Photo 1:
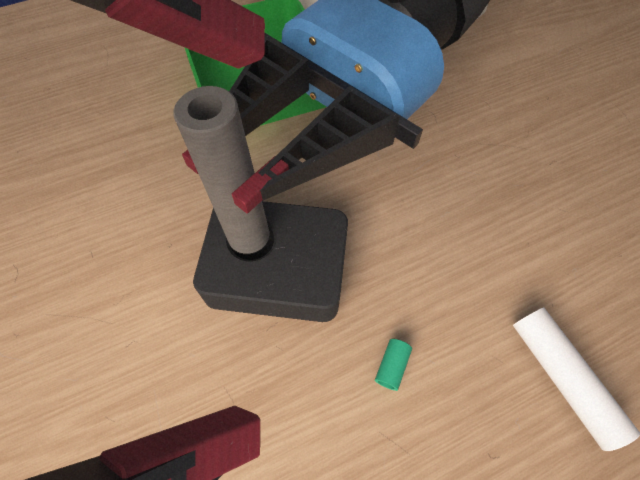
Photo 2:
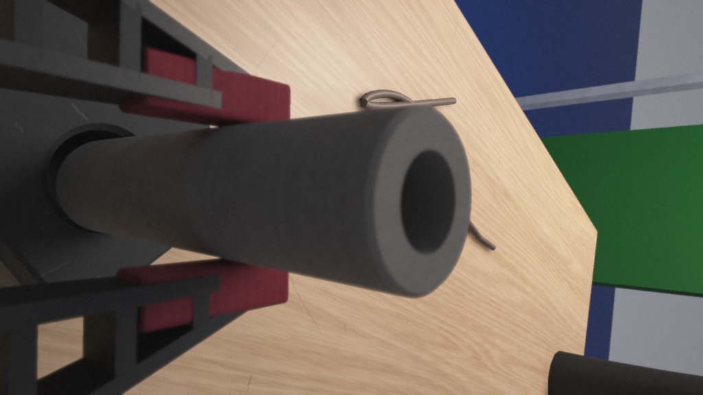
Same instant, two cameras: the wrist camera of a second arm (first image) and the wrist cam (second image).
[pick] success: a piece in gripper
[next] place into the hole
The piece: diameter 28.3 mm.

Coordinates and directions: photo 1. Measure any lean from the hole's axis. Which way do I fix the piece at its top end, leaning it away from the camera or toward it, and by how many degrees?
Toward the camera, 1.7°
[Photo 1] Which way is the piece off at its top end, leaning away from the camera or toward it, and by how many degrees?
Away from the camera, 1.7°
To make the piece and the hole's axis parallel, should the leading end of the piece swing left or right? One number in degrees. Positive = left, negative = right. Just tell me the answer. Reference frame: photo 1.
1.1
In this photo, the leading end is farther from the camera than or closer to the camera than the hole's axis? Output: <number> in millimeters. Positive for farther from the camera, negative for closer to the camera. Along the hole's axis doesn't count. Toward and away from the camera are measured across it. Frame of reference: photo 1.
2.1
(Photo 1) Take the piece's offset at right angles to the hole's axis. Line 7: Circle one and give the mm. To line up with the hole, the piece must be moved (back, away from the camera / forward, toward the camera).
Forward, toward the camera, 2.1 mm
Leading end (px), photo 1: (248, 234)
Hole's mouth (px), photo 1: (251, 238)
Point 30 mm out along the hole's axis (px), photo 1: (244, 215)
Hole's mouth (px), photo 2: (105, 178)
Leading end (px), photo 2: (107, 186)
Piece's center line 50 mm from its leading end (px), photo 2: (194, 190)
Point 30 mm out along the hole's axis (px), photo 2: (150, 175)
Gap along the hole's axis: 2.0 mm
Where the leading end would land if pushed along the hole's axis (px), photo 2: (105, 186)
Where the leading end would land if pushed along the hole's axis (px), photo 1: (249, 236)
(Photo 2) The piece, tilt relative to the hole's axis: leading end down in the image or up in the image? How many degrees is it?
Up, 2.0°
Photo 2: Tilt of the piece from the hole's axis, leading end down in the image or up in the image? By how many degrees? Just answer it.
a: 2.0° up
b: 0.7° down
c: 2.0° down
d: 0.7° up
a
